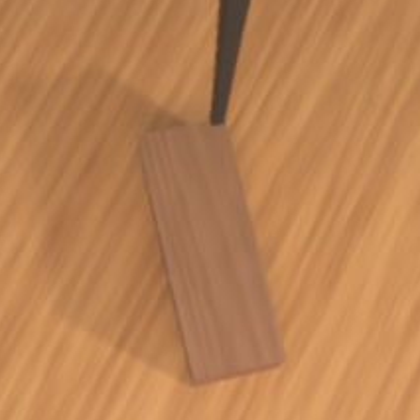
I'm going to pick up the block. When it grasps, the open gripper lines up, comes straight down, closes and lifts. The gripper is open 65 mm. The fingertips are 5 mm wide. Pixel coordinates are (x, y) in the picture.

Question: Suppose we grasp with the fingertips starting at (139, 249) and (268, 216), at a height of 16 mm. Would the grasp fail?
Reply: No.
